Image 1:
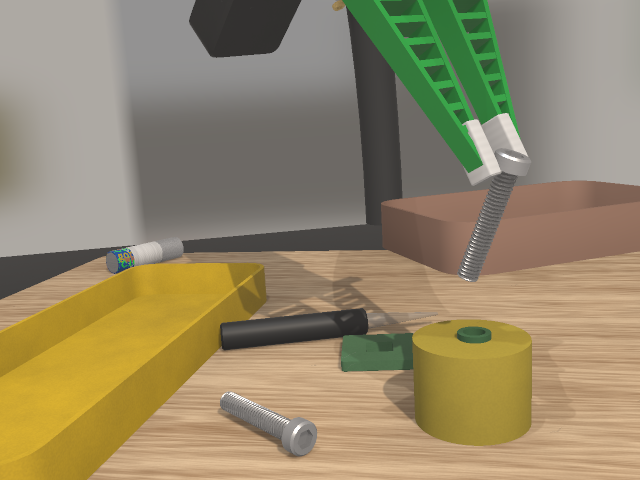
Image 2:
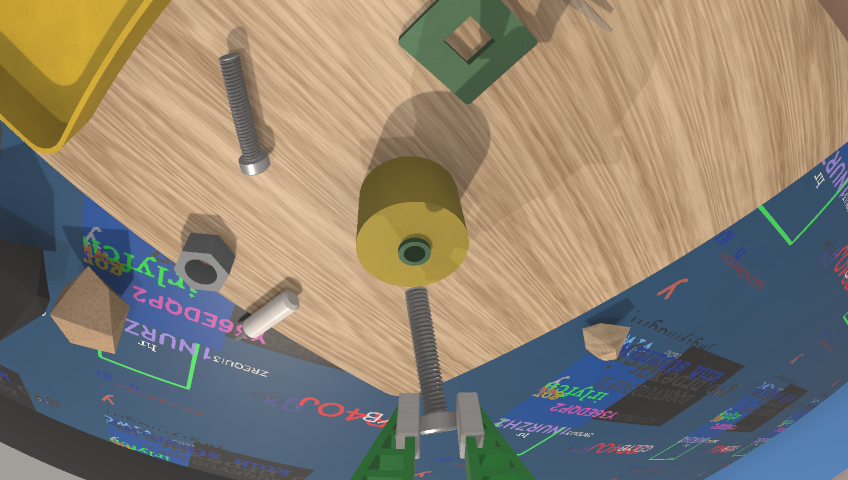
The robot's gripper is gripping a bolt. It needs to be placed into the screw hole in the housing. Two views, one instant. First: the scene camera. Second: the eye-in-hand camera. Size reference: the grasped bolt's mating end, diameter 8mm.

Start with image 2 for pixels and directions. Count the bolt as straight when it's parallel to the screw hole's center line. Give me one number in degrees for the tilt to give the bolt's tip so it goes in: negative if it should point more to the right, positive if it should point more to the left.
-4°
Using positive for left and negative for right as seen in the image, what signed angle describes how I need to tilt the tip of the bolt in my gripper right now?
-4°
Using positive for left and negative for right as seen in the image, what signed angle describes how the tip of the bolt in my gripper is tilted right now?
4°
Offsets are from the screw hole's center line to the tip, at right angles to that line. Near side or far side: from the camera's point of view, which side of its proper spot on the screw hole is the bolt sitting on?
Near side
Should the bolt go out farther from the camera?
Yes
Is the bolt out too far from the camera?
No
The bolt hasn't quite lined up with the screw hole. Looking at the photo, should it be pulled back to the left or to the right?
It should be pulled back to the right.
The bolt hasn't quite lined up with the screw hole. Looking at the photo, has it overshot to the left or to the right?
It has overshot to the left.
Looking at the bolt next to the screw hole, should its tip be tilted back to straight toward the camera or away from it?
Its tip should be tilted back away from the camera.
